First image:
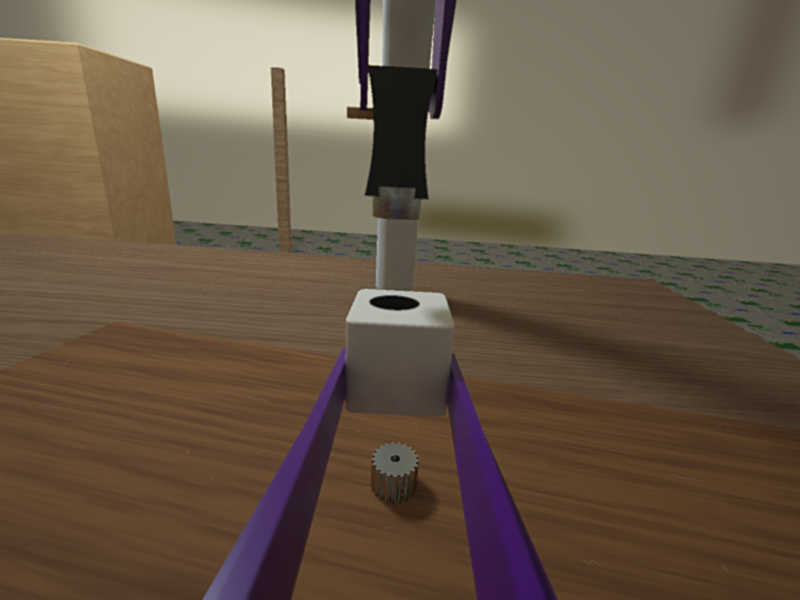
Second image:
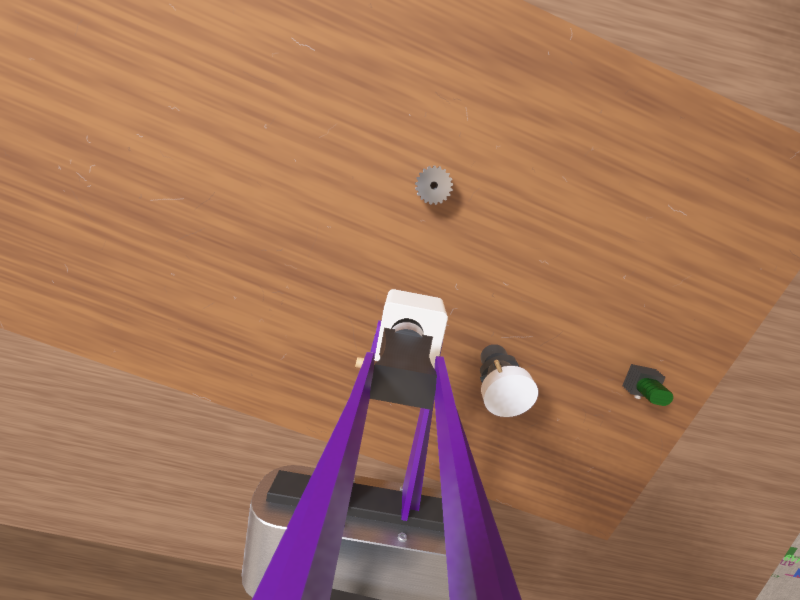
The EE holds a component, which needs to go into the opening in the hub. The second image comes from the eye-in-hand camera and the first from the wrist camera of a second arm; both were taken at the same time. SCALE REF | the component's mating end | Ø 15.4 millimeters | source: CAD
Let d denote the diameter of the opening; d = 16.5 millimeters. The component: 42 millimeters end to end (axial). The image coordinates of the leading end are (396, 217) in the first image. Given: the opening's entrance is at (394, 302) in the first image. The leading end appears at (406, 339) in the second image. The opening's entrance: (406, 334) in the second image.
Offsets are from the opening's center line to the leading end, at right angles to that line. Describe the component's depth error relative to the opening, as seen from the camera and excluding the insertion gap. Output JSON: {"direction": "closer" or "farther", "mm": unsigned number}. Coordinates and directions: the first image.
{"direction": "farther", "mm": 7.0}

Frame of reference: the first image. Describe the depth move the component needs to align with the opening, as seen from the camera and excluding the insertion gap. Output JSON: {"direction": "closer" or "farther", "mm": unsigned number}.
{"direction": "closer", "mm": 7.0}

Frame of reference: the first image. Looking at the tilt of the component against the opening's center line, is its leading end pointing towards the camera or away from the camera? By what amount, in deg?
0 degrees

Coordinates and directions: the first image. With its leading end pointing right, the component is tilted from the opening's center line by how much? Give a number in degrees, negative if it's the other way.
0

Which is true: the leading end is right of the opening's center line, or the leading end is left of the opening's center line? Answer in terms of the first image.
left
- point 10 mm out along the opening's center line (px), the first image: (396, 272)
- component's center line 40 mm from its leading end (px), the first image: (402, 79)
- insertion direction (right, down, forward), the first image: [-0.06, 0.96, 0.27]
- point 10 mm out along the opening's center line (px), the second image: (406, 342)
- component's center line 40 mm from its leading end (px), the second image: (403, 384)
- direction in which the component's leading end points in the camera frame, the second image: [0.01, -0.21, 0.98]
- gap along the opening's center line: 2.62 cm
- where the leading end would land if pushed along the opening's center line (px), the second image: (407, 320)
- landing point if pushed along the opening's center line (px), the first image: (392, 296)
